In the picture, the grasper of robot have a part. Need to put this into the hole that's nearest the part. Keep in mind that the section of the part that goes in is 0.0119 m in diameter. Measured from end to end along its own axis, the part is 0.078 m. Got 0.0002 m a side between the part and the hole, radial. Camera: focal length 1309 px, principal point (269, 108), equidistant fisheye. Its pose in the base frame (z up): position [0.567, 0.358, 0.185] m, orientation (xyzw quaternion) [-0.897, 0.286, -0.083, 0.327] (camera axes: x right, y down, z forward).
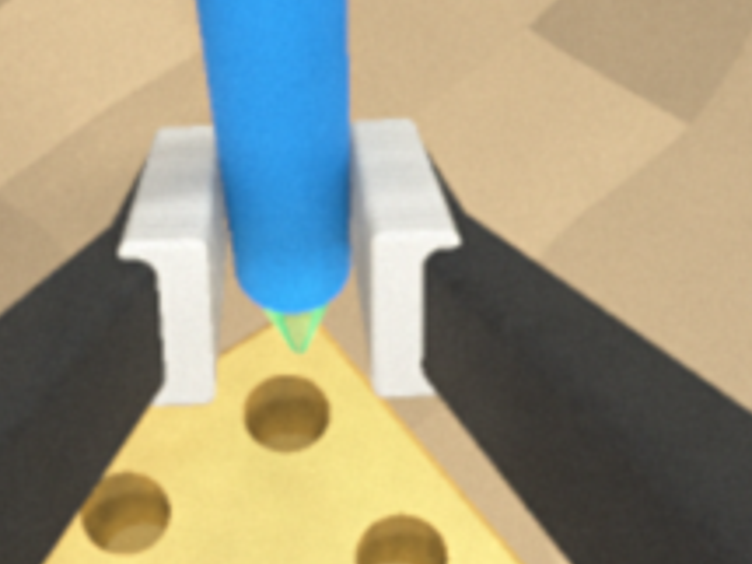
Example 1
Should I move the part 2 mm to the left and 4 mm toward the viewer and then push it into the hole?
Yes. It's already straight, so go ahead.

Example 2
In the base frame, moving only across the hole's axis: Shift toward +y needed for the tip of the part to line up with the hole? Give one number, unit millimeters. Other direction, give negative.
-2

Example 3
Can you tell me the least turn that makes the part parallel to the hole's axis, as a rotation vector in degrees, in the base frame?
[1, 1, 0]

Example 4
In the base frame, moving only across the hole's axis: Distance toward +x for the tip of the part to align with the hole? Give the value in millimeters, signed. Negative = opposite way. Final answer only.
-4
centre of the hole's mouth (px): (286, 413)
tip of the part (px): (299, 346)
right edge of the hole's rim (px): (330, 410)
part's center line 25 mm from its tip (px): (291, 243)
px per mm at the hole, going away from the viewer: 6.4
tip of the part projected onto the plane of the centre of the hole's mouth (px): (300, 387)
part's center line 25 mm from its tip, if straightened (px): (295, 243)
